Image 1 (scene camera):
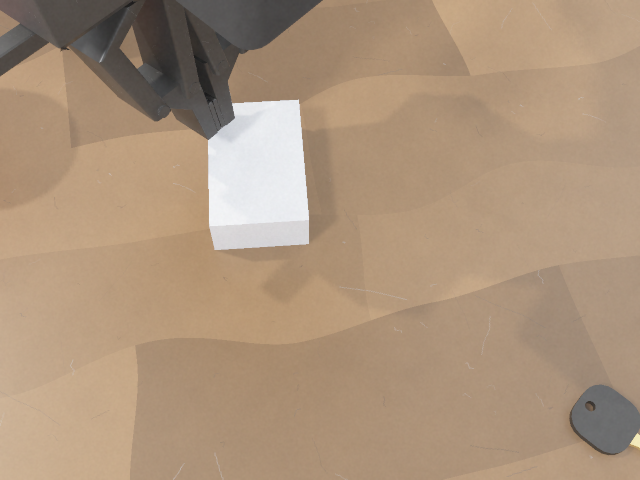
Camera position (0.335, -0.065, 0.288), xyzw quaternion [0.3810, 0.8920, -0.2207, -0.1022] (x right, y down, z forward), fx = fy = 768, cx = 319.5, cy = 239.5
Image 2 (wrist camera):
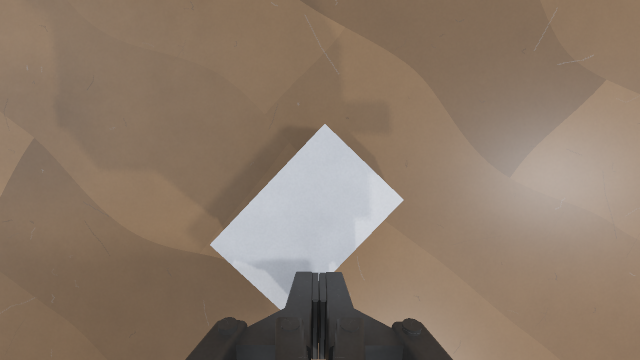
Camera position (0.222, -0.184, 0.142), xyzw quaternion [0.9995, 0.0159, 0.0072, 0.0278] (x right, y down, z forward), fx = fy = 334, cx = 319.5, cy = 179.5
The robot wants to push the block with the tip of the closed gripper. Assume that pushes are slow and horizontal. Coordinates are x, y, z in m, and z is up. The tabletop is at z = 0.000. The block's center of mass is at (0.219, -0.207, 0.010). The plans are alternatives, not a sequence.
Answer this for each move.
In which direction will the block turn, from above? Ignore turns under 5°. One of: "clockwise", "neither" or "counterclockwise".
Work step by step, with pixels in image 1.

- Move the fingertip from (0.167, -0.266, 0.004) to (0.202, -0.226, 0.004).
Center of mass: (257, 173)
Path: (251, 43) to (255, 133)
The line of the push goes through the center of mass.
That leaves almost no lever to turn it.
Answer: neither

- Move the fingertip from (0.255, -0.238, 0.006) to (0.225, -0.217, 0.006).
Center of mass: (257, 173)
Path: (146, 186) to (232, 172)
Looking along the push, its line passes 0.006 m left of the center of mass.
Pushing on the left turns it clockwise.
Answer: clockwise
